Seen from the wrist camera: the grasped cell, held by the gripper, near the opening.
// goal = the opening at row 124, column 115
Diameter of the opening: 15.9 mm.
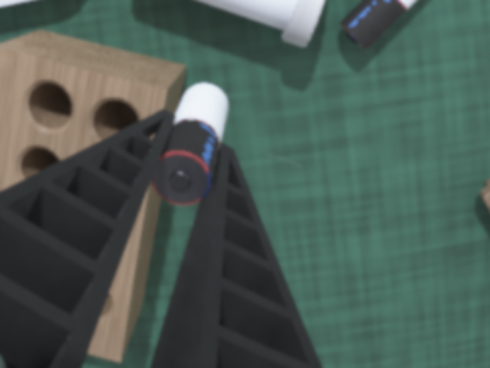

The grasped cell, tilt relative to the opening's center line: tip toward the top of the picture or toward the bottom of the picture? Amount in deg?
up, 6°
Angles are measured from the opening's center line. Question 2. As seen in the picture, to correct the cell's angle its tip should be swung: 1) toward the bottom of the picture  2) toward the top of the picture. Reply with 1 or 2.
1
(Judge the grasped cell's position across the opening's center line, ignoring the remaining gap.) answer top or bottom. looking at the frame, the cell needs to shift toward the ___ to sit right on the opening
bottom
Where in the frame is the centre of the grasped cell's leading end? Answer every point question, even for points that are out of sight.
(205, 105)
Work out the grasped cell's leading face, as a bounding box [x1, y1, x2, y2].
[182, 83, 228, 126]
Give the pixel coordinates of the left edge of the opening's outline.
(92, 124)
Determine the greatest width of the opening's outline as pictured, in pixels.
49 px
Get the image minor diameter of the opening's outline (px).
44 px
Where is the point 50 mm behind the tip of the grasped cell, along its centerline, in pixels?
(180, 179)
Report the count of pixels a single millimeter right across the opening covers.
3.0
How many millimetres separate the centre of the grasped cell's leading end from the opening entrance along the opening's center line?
5.1 mm
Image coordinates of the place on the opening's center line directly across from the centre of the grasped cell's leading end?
(111, 129)
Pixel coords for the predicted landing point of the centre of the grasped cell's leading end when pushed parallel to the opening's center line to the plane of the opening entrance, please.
(207, 101)
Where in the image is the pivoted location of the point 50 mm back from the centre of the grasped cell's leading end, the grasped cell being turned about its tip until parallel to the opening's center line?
(179, 158)
